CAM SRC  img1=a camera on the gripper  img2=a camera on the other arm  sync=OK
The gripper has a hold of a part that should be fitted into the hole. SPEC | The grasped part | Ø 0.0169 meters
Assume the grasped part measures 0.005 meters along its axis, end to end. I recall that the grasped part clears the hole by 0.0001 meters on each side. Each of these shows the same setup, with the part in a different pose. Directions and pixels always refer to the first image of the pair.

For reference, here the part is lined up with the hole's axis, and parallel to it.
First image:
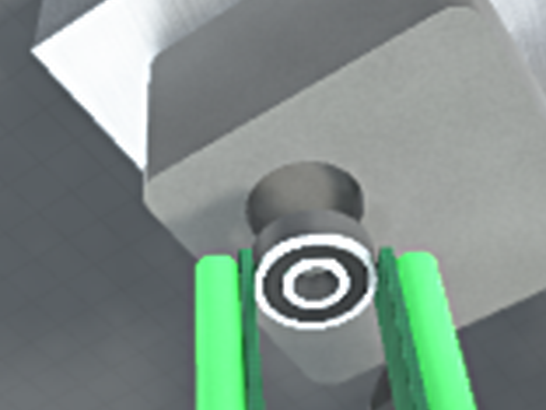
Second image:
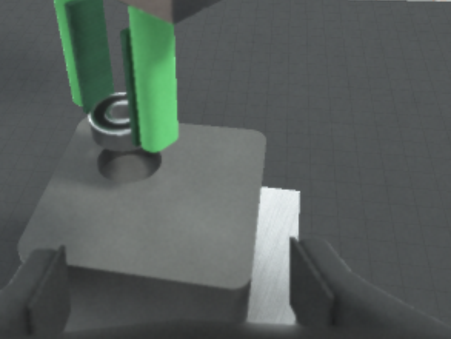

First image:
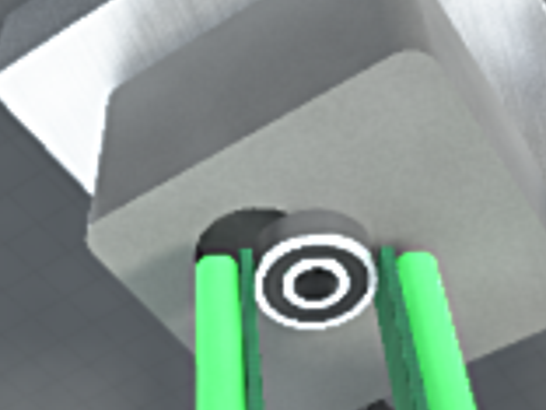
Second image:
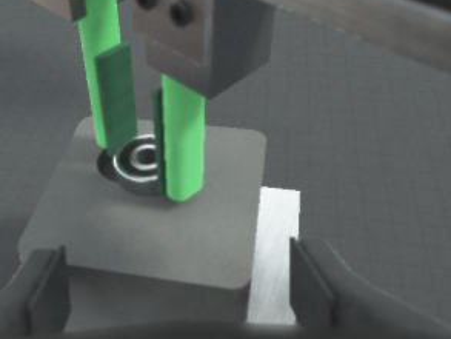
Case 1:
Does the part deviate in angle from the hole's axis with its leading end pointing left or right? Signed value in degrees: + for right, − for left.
-1.5

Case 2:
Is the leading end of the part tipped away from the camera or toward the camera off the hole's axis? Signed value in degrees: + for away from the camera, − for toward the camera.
-0.7

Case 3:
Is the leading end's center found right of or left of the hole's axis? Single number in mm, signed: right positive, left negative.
7
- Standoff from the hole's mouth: 0 mm

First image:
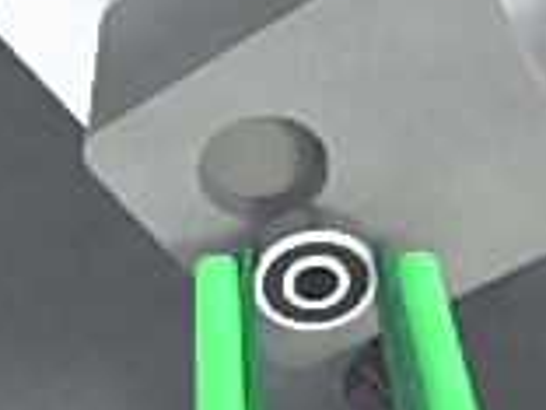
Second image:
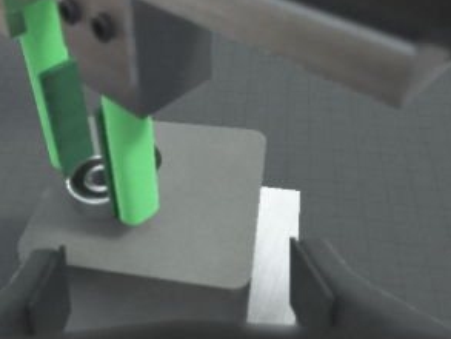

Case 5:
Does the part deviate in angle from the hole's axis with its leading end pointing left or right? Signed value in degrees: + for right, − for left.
-0.4

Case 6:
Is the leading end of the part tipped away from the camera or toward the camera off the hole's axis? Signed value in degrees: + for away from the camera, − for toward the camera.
2.5

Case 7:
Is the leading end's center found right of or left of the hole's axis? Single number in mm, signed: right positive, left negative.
5

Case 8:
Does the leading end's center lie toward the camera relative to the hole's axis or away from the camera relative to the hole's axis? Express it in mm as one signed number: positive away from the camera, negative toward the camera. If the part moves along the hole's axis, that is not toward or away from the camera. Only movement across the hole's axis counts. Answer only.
14
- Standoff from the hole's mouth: 2 mm

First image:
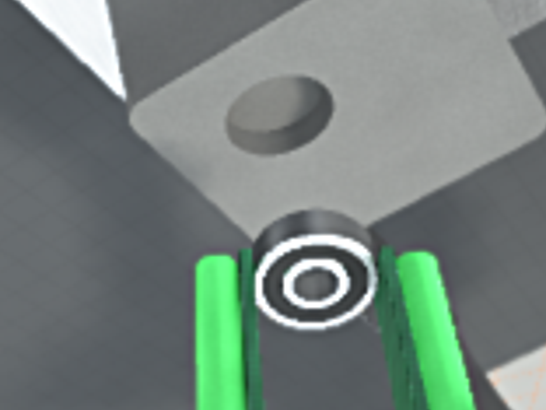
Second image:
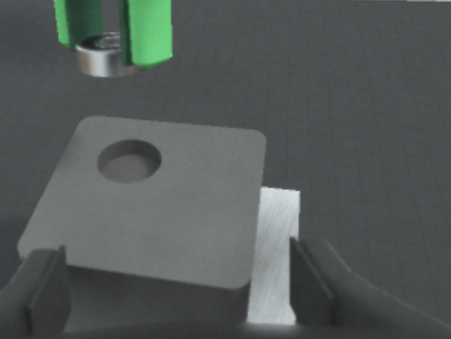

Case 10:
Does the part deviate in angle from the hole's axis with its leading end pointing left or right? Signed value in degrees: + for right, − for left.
6.3

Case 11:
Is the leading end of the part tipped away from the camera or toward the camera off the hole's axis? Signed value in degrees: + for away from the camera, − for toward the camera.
13.3

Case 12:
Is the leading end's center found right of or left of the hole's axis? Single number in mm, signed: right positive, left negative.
-2

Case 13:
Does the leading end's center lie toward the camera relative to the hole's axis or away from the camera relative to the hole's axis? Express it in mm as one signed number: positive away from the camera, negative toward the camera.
-1
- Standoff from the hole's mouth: 28 mm
